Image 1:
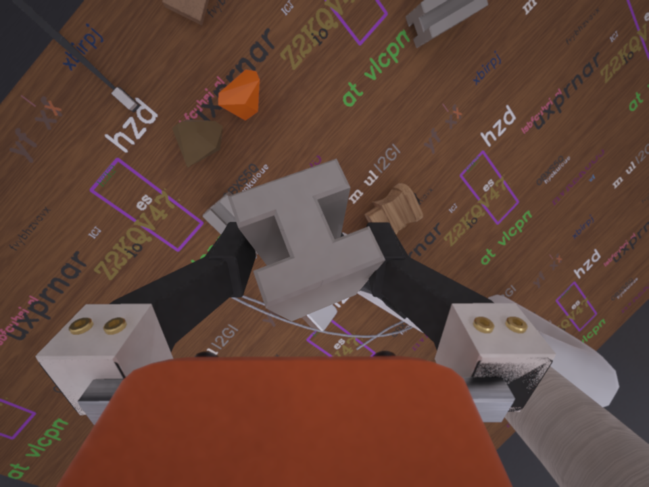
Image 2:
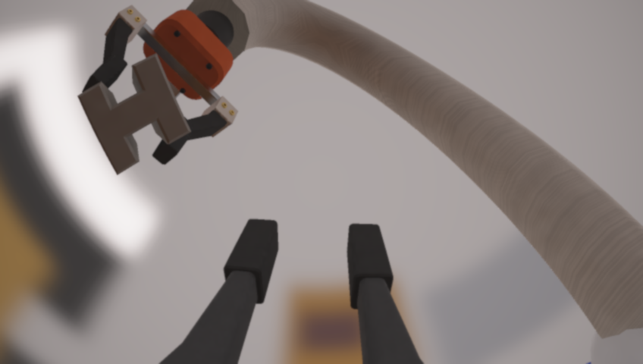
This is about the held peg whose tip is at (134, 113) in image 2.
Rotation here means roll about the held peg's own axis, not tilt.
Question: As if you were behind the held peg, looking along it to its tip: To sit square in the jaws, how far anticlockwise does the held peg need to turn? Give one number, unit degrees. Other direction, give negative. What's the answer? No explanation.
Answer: -22
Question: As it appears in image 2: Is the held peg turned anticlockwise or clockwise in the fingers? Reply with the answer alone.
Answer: Clockwise
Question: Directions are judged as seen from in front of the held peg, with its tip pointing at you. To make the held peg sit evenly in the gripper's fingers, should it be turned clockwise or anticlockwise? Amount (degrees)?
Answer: Anticlockwise, 22°
